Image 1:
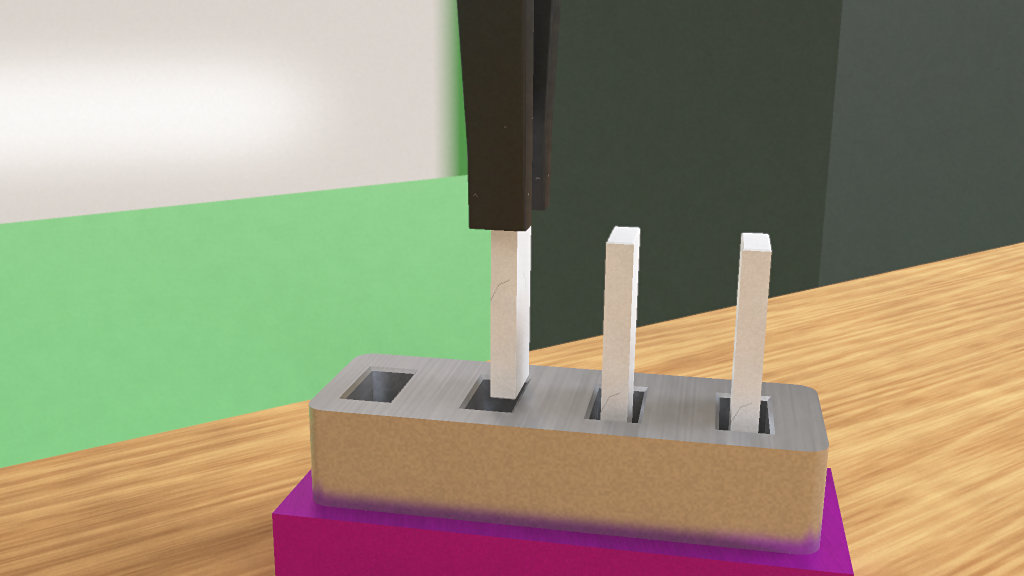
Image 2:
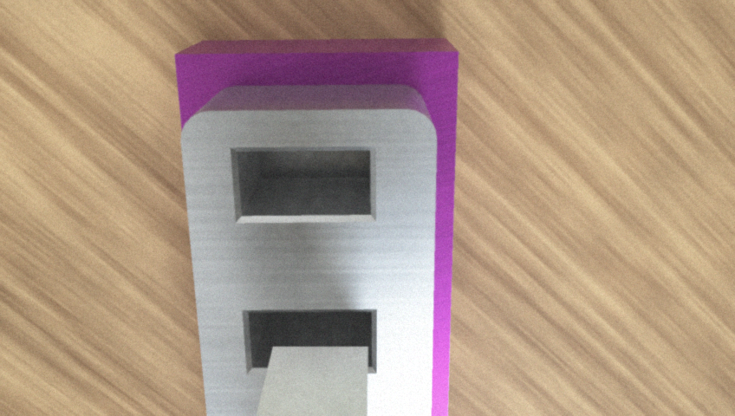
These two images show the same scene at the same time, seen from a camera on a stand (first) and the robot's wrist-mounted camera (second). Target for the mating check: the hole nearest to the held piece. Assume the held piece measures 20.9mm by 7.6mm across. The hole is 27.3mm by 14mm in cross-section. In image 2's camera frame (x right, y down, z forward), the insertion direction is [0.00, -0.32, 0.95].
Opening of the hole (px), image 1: [496, 392]
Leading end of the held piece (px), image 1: [510, 386]
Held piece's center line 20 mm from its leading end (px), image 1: [510, 323]
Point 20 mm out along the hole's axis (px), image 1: [496, 329]
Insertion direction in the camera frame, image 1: [-0.01, 0.97, 0.26]
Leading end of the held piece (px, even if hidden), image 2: [320, 360]
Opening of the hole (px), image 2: [310, 342]
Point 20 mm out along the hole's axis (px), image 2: [303, 393]
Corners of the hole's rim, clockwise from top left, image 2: [247, 314], [371, 313], [372, 369], [251, 370]
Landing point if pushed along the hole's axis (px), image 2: [321, 357]
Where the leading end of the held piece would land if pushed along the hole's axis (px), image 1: [510, 391]
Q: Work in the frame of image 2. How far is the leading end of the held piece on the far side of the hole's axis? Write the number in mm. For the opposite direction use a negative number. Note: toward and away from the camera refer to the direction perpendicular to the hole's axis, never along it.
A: 3.4
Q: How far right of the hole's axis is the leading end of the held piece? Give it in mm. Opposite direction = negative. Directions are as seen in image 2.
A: 2.8
